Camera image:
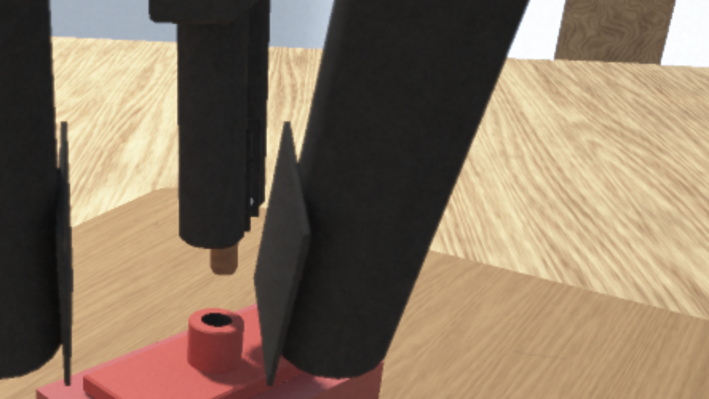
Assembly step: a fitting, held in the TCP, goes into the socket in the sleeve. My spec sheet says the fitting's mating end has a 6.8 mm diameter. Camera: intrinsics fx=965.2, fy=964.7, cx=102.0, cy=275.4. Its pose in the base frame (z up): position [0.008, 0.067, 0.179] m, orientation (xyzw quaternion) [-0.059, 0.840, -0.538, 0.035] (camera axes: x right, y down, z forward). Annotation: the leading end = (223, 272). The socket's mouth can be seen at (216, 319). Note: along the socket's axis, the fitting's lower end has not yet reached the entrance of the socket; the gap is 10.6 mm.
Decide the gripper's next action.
Tilt the fitting's top 2° right and 8° to the near side, pivoting on its leading end. Shift the fitting 1.1 mm left and 5.1 mm to the near side. Then guide it straight in.

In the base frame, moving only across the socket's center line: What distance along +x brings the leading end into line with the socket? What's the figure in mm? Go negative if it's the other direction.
+1.1

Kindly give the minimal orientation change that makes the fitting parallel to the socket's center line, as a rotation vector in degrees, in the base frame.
[-8, -2, 0]

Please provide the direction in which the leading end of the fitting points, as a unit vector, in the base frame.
[-0.04, 0.13, -0.99]
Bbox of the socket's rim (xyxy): [200, 312, 232, 327]
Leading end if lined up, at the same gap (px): (218, 280)
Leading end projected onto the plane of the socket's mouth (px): (221, 310)
